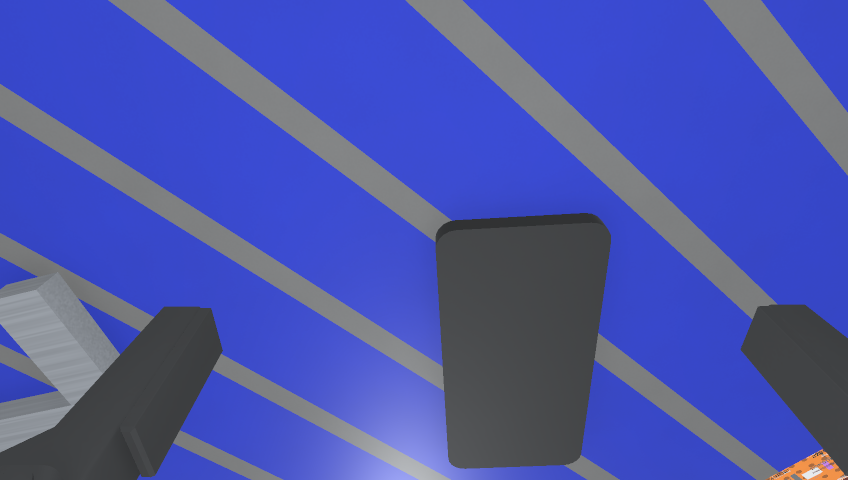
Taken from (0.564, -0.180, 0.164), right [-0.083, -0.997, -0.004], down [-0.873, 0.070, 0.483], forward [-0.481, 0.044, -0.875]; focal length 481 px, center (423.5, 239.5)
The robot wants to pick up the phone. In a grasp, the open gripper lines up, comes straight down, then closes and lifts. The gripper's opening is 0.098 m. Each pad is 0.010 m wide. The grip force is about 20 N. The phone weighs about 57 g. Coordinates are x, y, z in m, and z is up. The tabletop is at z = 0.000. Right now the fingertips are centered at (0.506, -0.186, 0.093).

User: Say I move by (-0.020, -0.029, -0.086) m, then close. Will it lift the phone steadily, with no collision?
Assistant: No

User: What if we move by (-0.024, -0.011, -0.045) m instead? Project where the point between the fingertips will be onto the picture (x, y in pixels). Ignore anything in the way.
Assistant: (506, 291)

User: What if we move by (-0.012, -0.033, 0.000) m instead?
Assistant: (655, 367)

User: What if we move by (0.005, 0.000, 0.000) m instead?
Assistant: (481, 305)
